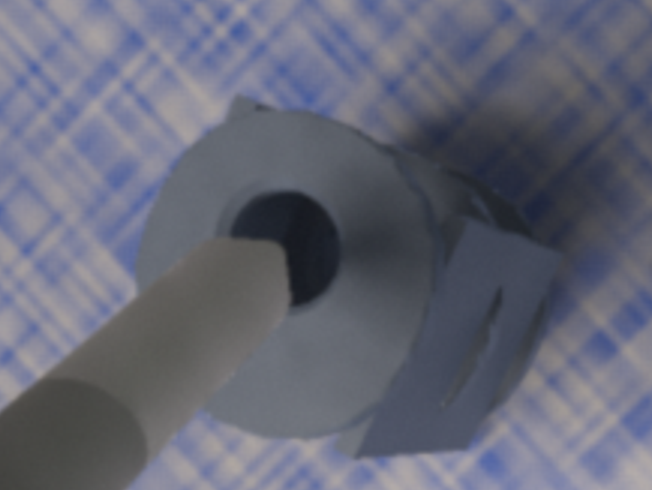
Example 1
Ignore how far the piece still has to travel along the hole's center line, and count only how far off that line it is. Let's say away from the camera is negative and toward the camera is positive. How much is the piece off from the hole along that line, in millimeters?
+4.9 mm
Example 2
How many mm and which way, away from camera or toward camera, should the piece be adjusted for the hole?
4.9 mm away from the camera.
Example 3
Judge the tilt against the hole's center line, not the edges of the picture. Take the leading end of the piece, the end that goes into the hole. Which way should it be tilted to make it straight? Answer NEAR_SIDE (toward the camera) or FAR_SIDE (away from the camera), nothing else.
NEAR_SIDE
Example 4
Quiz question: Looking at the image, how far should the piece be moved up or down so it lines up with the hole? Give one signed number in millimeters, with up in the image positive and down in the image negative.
+0.9 mm
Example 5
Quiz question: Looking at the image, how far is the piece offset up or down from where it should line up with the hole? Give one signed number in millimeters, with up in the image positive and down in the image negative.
-0.9 mm
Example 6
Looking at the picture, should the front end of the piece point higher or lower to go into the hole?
lower
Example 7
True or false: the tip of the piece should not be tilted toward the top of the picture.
True
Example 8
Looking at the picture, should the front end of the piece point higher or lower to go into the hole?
lower
